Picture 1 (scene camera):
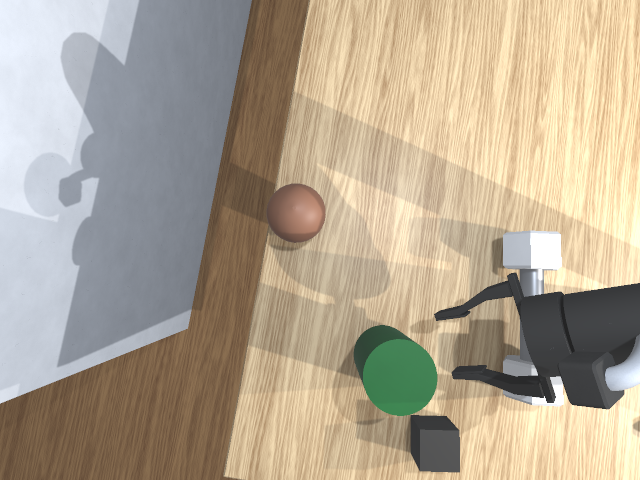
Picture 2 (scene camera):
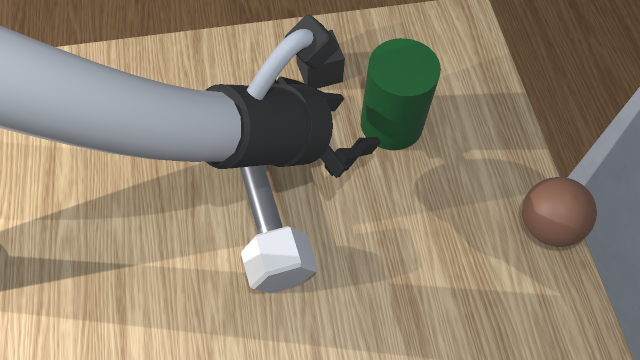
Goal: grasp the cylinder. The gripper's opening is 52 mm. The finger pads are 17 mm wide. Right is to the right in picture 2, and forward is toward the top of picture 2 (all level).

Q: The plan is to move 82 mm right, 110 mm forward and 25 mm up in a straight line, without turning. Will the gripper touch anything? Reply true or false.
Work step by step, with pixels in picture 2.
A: Path of the gripper's tip: (355, 123) to (435, 19)
Height above the table: 61 mm to 86 mm
After 33 mm, a finger hits the cylinder at (396, 110).
Answer: true
